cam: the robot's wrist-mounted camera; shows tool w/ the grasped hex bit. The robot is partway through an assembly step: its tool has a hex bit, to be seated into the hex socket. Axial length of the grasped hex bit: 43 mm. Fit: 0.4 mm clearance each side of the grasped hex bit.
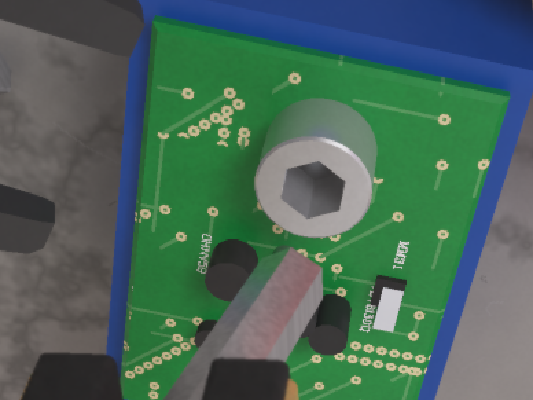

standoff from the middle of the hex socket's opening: 24 mm

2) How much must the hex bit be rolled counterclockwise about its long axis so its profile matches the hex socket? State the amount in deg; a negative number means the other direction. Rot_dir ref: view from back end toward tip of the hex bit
-12.0
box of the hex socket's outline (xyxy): [281, 161, 344, 217]

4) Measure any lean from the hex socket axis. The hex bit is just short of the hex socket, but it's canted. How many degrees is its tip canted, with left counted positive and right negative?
-13.0°

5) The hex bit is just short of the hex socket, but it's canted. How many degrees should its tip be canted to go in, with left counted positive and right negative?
+13.0°
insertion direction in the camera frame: [0.08, -0.61, 0.79]
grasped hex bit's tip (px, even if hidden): [294, 275]
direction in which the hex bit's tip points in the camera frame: [0.30, -0.55, 0.78]
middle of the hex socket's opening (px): [312, 190]
